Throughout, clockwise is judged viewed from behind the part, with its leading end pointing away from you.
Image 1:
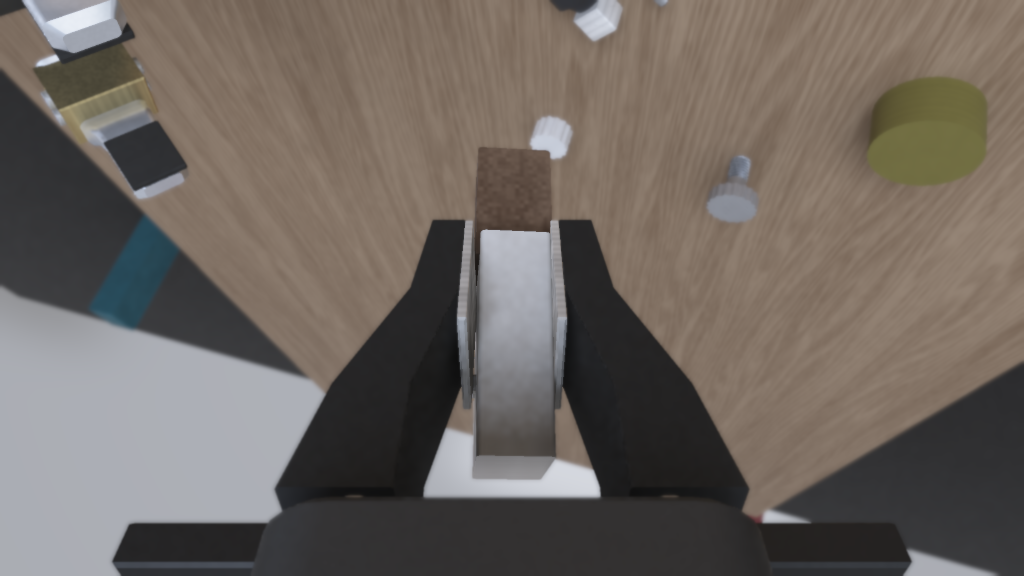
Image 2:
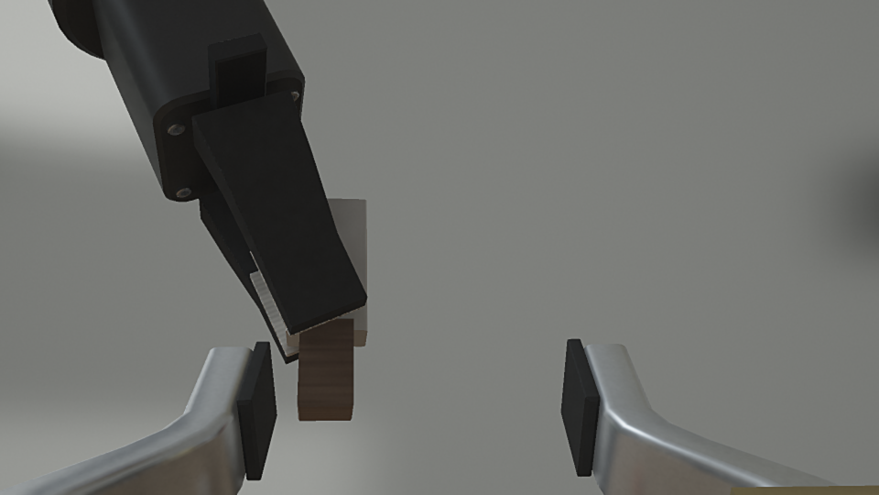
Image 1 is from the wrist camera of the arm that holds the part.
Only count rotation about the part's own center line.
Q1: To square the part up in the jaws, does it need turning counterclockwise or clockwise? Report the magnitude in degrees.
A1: counterclockwise, 5°
